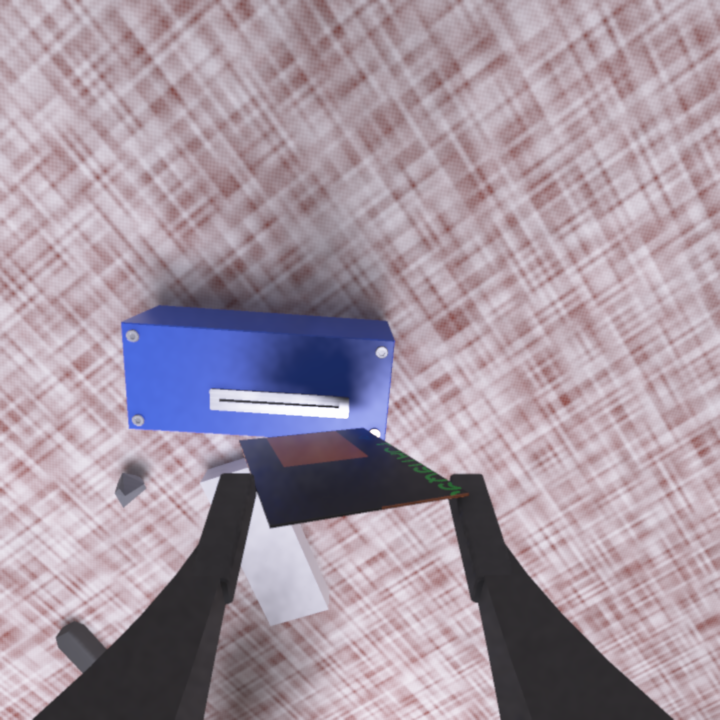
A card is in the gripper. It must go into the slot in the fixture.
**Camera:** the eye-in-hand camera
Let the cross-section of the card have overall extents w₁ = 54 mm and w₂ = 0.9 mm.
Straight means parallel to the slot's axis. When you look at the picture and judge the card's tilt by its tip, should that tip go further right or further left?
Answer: The tip should go further right.

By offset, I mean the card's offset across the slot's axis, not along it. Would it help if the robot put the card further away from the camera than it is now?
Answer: No

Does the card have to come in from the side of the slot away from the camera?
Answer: Yes

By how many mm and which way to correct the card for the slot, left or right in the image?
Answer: 14.0 mm left

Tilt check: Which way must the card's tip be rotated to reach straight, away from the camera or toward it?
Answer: The tip must be rotated 17° toward the camera.

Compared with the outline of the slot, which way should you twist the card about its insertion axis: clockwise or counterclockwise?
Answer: Twist it clockwise.

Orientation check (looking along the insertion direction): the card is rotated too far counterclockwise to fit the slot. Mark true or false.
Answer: True

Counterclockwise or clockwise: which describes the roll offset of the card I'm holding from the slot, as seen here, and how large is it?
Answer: Counterclockwise, 3°.
